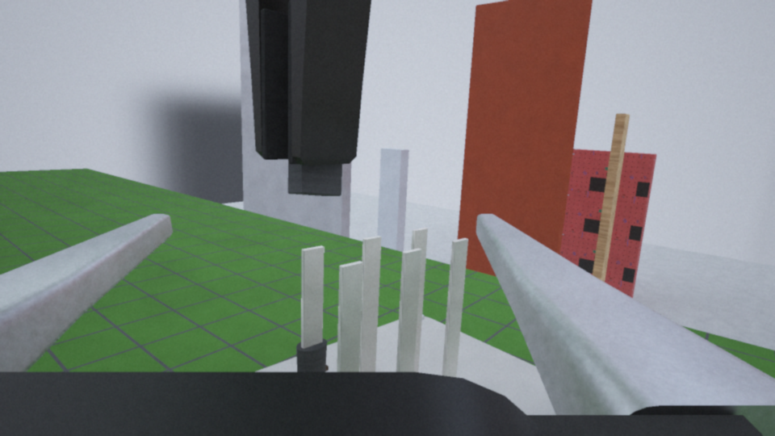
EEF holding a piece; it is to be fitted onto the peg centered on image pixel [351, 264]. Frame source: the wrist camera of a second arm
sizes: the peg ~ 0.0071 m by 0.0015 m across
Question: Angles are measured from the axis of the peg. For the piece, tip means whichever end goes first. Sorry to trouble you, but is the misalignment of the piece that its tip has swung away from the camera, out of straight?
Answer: No
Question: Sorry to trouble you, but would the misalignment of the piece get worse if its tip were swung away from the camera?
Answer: No
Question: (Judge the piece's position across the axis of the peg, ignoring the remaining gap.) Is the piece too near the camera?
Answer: Yes
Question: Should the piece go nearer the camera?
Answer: No
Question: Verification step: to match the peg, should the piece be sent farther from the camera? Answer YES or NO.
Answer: YES
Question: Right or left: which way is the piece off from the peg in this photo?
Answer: It's off to the left.
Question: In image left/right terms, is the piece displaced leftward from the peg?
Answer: Yes
